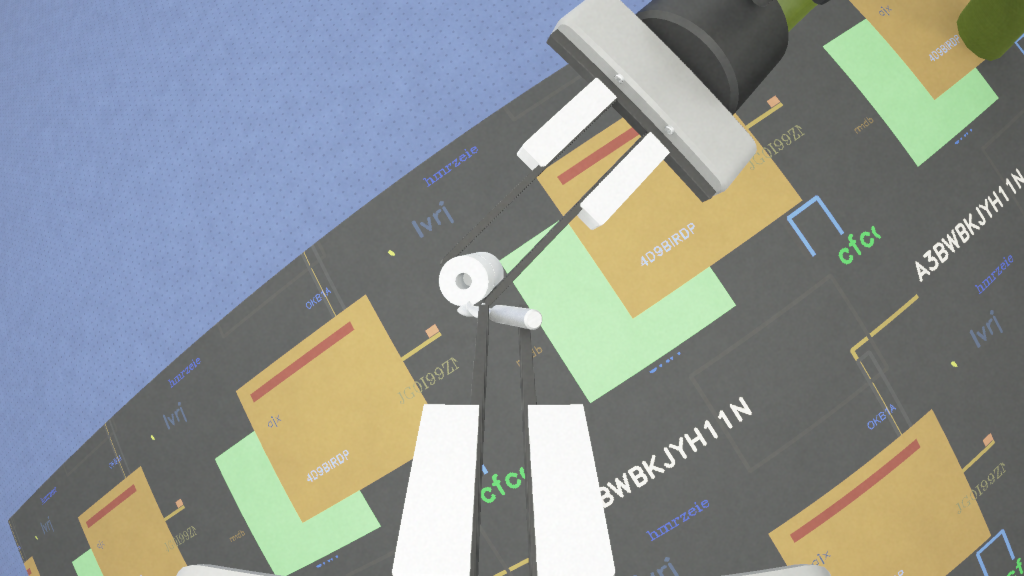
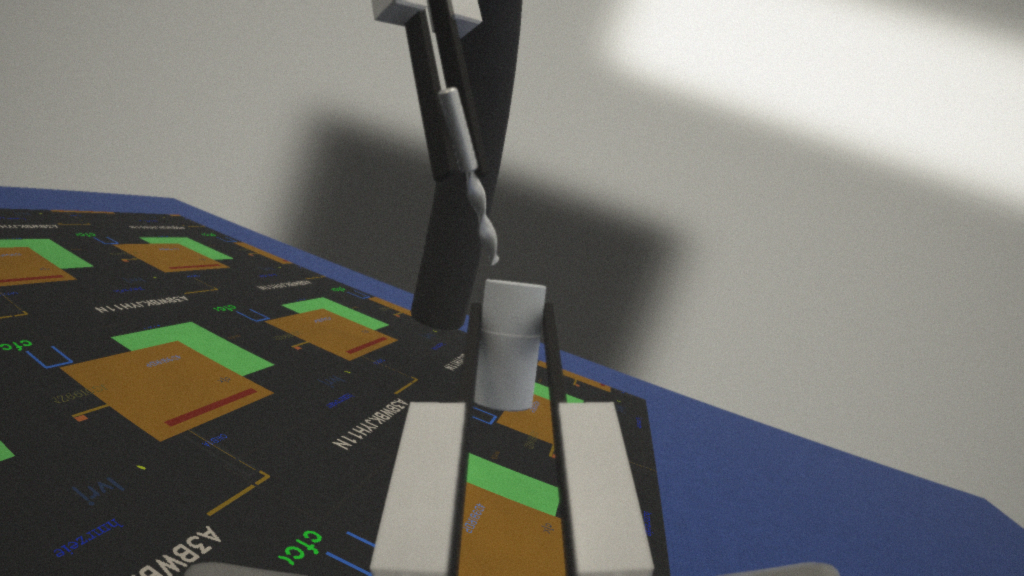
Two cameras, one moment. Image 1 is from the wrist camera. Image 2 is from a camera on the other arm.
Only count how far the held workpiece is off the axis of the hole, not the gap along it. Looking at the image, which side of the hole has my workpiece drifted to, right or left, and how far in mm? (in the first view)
Right, 2 mm
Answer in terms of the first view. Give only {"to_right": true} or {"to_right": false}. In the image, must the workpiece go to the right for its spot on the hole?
{"to_right": false}
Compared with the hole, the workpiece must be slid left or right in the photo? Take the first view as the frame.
Left
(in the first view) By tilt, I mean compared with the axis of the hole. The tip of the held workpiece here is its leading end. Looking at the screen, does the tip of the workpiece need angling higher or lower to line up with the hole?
Higher
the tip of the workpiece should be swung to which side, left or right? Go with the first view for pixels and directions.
right
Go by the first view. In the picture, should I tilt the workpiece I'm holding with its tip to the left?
No
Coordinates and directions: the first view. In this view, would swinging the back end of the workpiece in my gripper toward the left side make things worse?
No
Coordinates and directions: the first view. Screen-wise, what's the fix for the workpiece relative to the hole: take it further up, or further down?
Take it further up on the screen.
